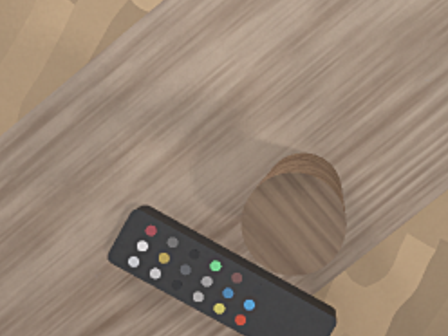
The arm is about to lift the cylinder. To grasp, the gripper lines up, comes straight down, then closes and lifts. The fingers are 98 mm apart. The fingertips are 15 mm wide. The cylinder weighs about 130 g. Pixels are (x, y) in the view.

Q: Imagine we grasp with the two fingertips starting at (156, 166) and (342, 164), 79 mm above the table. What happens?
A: A finger catches its edge, and pushes it aside.
